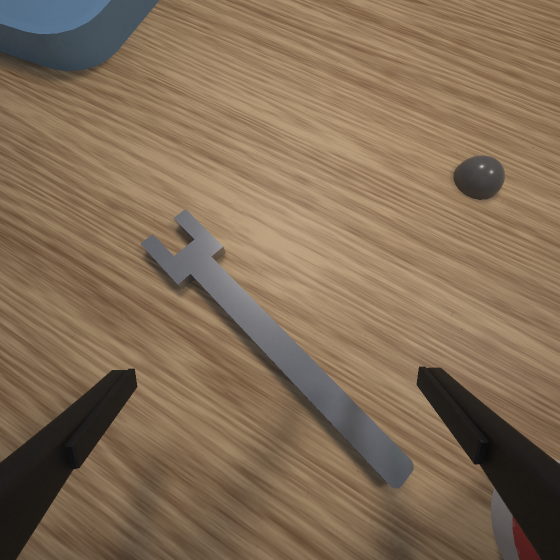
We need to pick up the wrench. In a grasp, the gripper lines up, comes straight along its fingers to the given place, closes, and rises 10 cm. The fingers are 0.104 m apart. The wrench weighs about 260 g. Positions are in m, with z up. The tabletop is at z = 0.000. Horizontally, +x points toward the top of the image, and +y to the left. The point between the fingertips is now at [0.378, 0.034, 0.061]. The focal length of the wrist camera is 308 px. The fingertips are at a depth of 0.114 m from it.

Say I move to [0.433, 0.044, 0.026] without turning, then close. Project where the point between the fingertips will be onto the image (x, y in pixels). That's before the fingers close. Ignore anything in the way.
[257, 269]

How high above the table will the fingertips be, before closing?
0.026 m

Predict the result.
The fingers miss it, and close on air.
